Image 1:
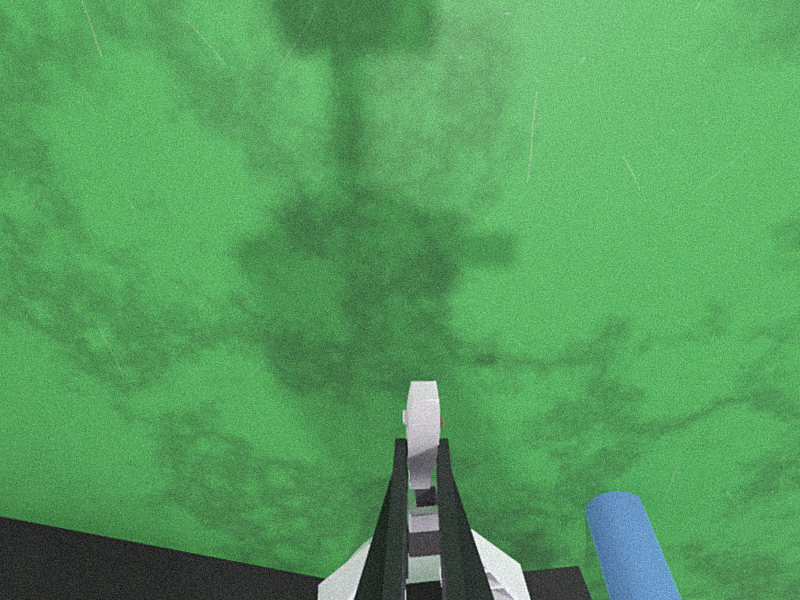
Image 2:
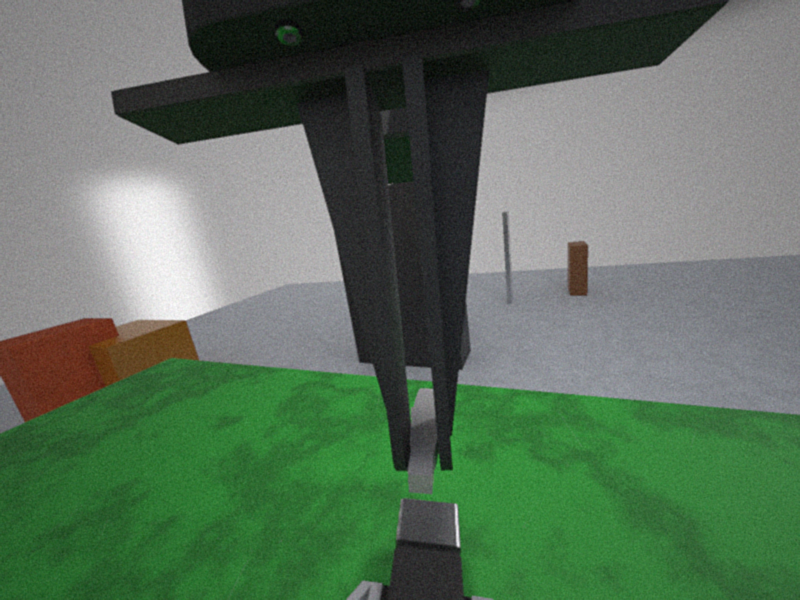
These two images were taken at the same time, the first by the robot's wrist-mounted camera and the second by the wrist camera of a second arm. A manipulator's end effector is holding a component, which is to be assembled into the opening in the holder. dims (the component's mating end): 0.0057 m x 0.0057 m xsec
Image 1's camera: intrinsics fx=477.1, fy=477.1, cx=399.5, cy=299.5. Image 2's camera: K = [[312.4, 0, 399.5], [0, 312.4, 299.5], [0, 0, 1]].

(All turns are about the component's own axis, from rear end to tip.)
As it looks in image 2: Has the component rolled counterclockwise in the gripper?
no
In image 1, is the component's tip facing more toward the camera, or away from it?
away
